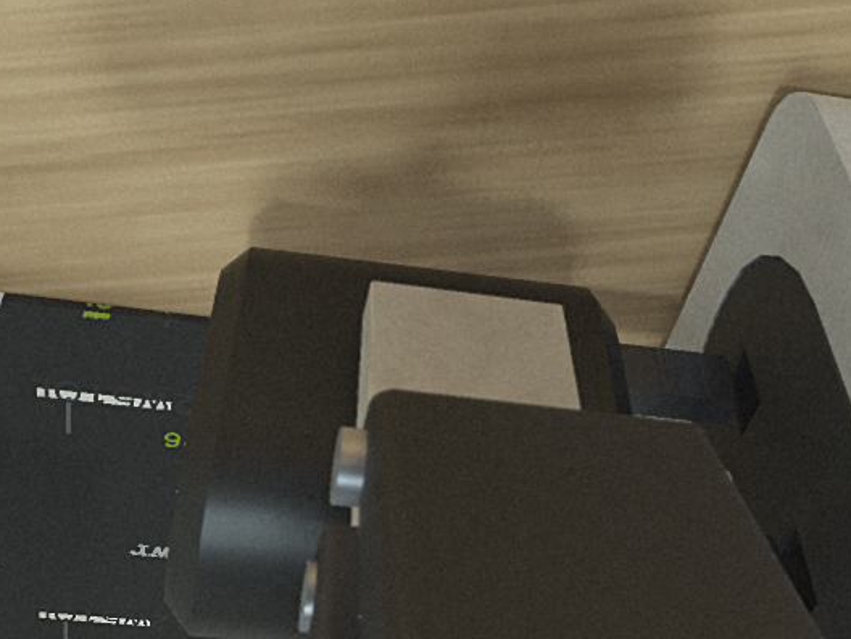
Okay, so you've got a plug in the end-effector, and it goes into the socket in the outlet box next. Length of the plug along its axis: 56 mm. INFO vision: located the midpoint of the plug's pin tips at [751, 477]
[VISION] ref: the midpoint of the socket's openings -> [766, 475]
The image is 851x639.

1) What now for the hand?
It's lined up and straight, so push it straight in.

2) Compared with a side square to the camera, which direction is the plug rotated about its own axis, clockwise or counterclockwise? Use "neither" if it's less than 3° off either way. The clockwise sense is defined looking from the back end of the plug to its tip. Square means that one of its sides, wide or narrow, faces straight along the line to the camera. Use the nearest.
counterclockwise

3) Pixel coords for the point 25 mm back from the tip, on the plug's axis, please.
[514, 454]

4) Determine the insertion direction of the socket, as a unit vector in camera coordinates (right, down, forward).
[0.98, 0.14, 0.14]

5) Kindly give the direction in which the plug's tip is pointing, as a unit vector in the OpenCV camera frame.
[0.98, 0.14, 0.14]

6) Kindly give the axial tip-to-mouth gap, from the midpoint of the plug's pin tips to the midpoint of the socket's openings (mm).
1.6

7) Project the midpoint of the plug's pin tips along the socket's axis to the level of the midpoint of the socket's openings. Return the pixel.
[766, 479]

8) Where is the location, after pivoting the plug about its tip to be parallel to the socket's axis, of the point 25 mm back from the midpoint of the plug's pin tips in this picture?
[514, 454]
